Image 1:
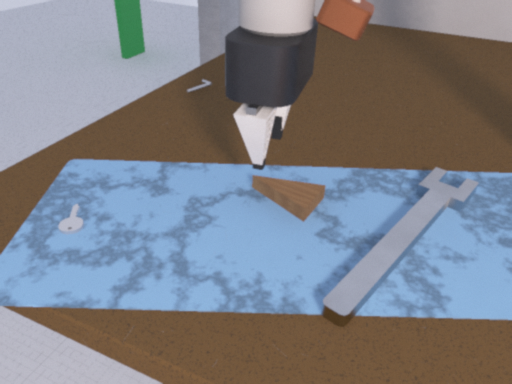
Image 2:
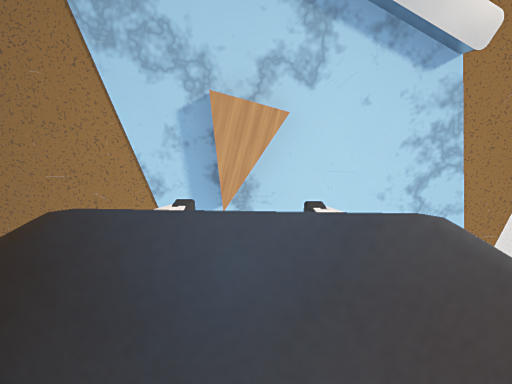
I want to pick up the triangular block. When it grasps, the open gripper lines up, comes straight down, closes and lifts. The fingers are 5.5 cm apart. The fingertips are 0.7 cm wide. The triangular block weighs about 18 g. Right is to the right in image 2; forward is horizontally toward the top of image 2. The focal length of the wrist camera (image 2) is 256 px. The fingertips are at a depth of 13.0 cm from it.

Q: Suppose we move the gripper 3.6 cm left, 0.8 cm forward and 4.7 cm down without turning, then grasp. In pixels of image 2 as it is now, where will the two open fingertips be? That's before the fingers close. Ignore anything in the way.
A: (155, 169) and (237, 170)

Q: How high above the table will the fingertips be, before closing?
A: 1.2 cm

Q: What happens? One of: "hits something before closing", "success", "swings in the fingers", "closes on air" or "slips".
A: hits something before closing
